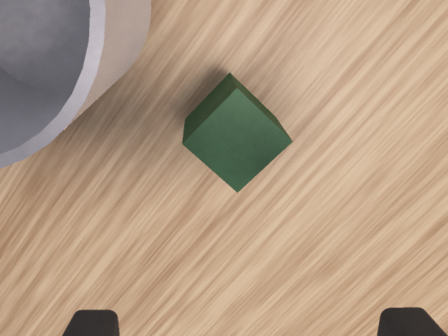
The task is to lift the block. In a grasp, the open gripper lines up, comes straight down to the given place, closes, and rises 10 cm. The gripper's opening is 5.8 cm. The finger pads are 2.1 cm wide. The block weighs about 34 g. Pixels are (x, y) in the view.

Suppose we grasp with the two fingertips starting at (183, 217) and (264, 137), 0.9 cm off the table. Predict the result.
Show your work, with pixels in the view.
Way in: a finger hits the block at (273, 127).
Answer: A finger hits the block on the way in.
